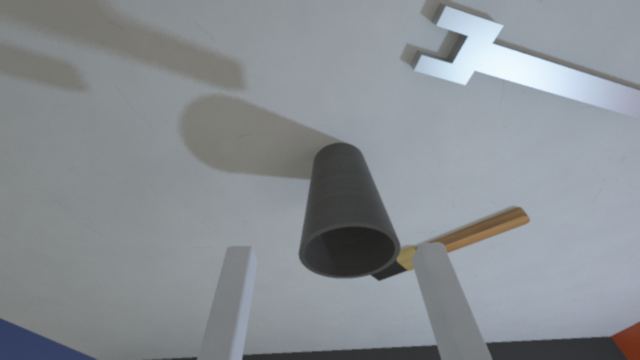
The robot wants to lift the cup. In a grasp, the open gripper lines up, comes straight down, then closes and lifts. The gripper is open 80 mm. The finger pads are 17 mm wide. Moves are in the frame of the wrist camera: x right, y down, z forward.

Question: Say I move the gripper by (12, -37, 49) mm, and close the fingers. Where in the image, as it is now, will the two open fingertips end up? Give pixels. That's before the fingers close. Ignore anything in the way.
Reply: (290, 179) and (406, 178)

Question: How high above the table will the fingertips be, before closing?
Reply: 53 mm

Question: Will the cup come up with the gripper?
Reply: No.

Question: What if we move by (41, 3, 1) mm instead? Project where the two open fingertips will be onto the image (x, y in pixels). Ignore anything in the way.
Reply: (336, 259) and (492, 256)

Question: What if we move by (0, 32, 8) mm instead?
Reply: (259, 310) and (408, 307)
